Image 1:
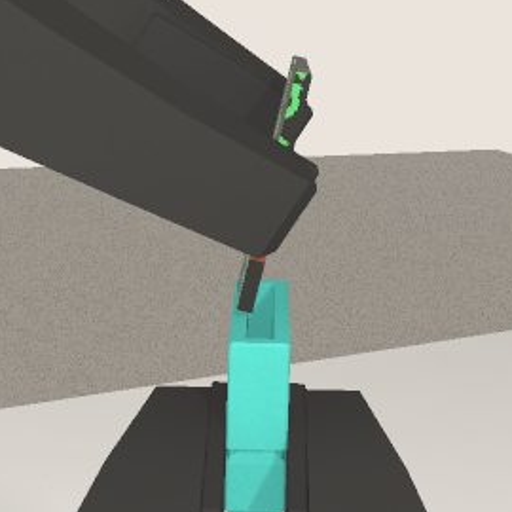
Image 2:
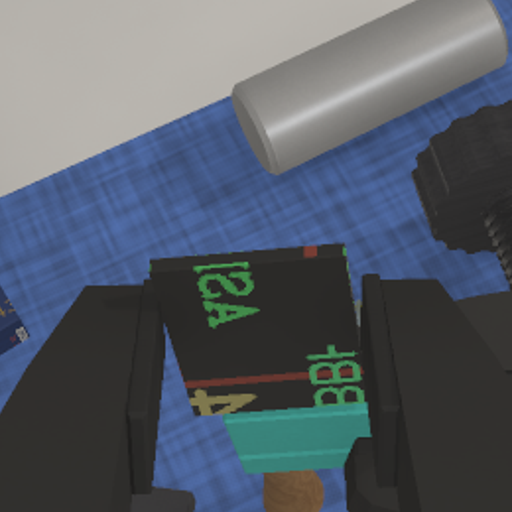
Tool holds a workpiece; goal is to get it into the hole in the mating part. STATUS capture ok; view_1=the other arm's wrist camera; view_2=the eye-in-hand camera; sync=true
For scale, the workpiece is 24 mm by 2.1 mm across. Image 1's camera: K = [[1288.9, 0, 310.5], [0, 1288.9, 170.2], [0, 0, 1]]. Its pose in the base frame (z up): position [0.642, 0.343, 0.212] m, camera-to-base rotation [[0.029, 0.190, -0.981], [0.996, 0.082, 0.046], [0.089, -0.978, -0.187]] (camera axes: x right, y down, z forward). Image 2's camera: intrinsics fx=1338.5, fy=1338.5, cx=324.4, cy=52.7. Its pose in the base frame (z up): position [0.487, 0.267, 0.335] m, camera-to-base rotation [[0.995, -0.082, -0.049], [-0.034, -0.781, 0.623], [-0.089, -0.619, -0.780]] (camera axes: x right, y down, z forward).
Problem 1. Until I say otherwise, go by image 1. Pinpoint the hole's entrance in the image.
(260, 308)
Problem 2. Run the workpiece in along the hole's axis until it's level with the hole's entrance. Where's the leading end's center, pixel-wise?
(245, 294)
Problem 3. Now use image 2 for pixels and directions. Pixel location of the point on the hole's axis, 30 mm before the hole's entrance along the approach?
(307, 295)
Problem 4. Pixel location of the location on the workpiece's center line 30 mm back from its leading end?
(249, 267)
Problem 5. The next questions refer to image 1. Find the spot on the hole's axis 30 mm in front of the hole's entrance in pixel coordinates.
(267, 86)
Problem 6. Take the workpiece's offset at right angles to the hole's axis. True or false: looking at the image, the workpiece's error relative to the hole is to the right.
False
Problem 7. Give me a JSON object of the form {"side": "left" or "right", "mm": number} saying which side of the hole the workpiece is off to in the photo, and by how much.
{"side": "left", "mm": 2.1}
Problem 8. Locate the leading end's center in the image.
(245, 287)
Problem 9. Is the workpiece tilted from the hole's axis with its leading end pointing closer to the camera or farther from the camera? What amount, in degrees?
closer, 1 degree
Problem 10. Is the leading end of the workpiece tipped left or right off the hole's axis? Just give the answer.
left
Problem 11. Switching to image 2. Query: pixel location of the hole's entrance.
(328, 388)
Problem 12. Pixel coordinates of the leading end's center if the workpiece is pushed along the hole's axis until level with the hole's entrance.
(282, 406)
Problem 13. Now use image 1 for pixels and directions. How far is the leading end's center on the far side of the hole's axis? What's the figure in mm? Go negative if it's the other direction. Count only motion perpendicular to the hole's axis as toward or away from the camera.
+6.5
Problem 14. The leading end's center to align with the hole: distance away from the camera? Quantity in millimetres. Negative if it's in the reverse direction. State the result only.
-6.5
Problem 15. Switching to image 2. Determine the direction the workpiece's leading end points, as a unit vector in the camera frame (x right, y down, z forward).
[0.11, 0.73, 0.67]
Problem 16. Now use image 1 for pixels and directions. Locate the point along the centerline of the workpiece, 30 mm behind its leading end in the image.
(298, 78)
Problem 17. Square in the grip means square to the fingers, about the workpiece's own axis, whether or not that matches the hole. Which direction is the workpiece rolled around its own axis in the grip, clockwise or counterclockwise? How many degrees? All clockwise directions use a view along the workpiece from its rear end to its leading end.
clockwise, 2 degrees
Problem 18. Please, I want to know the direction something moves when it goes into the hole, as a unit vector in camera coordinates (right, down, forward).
[-0.04, 0.98, 0.19]
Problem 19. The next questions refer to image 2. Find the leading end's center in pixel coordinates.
(281, 403)
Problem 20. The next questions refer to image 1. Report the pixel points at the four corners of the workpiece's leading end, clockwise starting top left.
(240, 264), (254, 268), (252, 313), (236, 310)
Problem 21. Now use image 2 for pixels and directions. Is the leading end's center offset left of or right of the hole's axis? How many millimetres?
left, 6.8 mm
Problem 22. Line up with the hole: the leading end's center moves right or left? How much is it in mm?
right, 6.8 mm
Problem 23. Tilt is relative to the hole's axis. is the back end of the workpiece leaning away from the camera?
yes
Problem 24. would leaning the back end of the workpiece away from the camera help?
no
